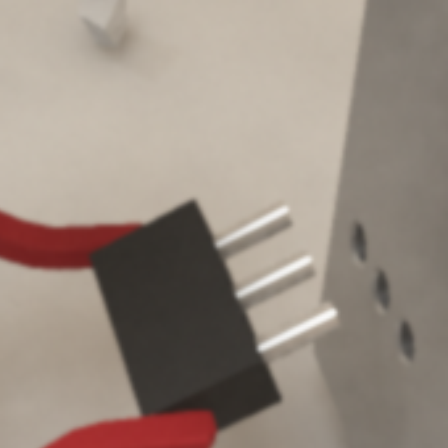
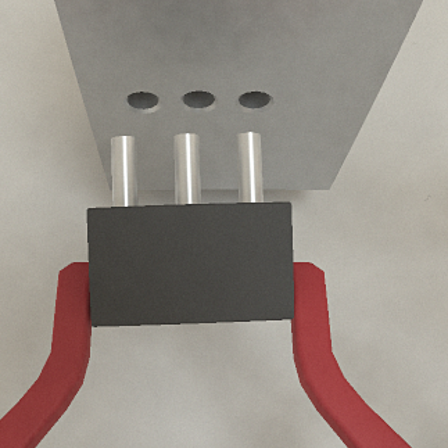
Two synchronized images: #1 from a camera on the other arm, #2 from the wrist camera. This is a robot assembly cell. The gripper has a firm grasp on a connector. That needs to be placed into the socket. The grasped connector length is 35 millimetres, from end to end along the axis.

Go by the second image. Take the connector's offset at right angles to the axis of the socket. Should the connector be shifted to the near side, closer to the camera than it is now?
No
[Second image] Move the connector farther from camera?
Yes
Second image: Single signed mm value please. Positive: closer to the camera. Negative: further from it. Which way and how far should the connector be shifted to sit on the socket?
-7.4
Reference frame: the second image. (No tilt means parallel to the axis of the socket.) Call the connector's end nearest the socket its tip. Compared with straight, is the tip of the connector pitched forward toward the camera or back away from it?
The tip is pitched forward toward the camera.
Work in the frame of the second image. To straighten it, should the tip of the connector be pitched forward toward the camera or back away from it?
The tip should be pitched back away from the camera.
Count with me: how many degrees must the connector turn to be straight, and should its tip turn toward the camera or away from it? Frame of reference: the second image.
21 degrees, away from the camera.
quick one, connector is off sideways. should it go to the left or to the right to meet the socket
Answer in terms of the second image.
to the right
